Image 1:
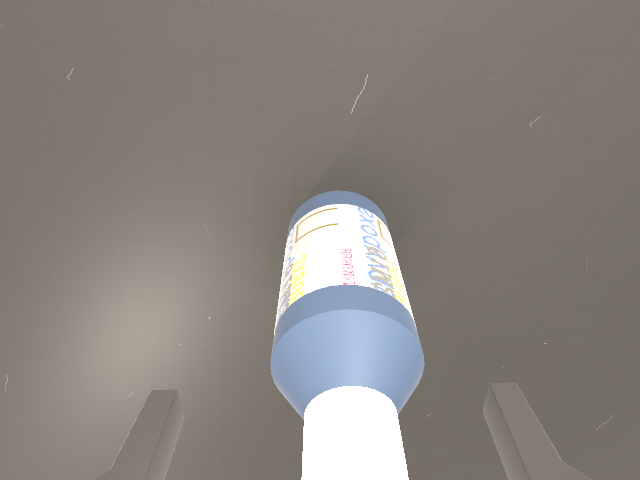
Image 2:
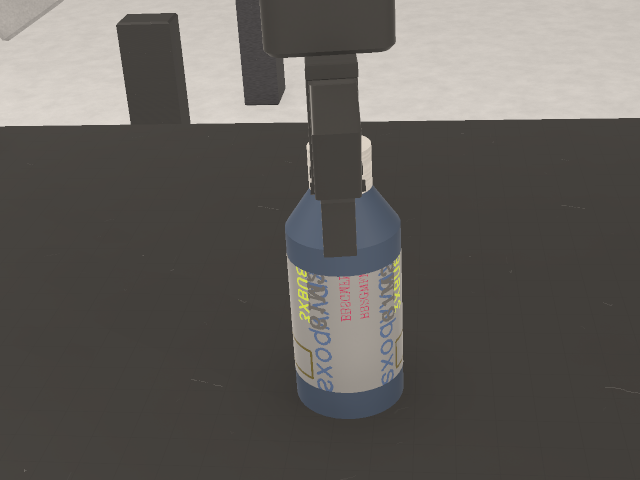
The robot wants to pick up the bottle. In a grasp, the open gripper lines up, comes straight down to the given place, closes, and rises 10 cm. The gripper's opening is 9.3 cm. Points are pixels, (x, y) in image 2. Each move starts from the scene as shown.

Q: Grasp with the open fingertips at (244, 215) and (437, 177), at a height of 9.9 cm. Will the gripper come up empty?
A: No

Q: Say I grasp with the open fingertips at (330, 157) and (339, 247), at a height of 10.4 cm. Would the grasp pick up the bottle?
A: Yes.

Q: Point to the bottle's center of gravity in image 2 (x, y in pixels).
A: (345, 291)

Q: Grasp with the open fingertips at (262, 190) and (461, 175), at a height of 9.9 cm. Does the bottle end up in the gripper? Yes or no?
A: No

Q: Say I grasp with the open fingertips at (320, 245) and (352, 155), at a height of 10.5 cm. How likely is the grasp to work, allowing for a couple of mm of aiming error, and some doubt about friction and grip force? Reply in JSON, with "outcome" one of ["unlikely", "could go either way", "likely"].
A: {"outcome": "likely"}

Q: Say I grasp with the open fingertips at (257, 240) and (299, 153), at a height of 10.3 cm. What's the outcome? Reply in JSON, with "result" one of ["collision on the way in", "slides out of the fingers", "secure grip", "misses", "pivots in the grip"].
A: {"result": "misses"}

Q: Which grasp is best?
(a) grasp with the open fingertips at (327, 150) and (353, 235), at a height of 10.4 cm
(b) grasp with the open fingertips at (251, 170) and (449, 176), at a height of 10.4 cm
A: (a)

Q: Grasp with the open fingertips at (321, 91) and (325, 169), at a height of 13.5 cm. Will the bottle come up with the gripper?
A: No

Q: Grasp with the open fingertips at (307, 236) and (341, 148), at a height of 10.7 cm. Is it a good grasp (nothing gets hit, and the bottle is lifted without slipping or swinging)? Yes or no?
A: Yes

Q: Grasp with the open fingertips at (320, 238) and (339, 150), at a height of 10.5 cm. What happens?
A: It's held firmly, and lifts cleanly.
